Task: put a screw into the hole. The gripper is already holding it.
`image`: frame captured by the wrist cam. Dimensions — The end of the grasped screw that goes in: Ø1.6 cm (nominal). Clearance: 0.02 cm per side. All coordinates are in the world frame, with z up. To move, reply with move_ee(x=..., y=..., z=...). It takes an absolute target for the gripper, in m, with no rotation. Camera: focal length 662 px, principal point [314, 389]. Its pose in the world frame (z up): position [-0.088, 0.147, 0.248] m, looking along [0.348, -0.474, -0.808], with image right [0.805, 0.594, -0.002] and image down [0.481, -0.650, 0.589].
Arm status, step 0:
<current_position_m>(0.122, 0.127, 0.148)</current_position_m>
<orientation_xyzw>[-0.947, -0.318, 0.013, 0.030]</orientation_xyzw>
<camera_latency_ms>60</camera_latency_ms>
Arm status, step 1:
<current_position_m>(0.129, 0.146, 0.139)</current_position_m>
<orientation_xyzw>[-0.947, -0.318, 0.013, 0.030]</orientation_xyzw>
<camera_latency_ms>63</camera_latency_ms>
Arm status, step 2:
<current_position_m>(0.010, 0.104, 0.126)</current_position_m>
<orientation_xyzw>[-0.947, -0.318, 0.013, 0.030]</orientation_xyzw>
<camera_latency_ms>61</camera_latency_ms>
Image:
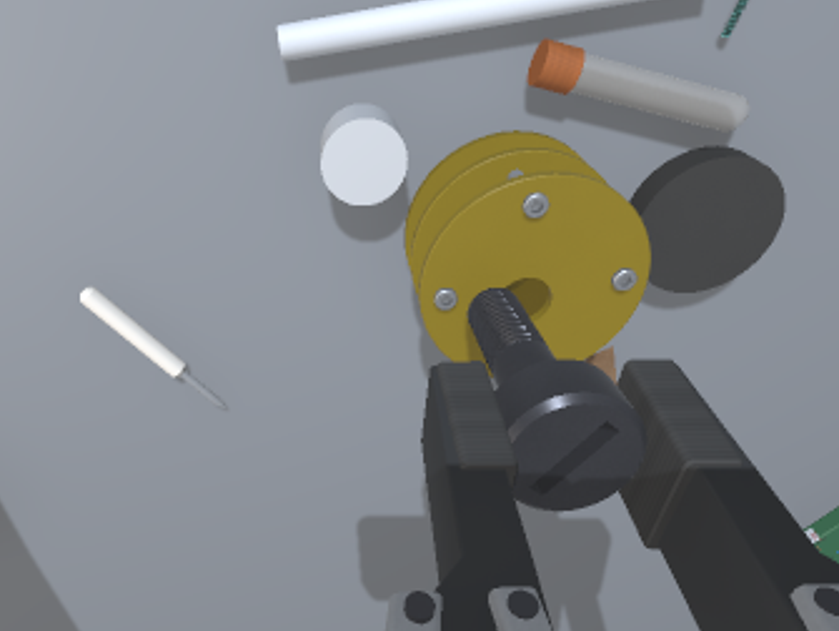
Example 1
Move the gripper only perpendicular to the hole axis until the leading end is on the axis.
move_ee(x=0.019, y=0.110, z=0.126)

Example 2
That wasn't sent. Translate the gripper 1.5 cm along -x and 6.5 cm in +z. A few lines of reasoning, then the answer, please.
Now at (0.010, 0.104, 0.126)
Move by (-0.015, 0.000, 0.065)
x: 0.010 - 0.015 = -0.005
y: 0.104 + 0.000 = 0.104
z: 0.126 + 0.065 = 0.191
So: move_ee(x=-0.005, y=0.104, z=0.191)
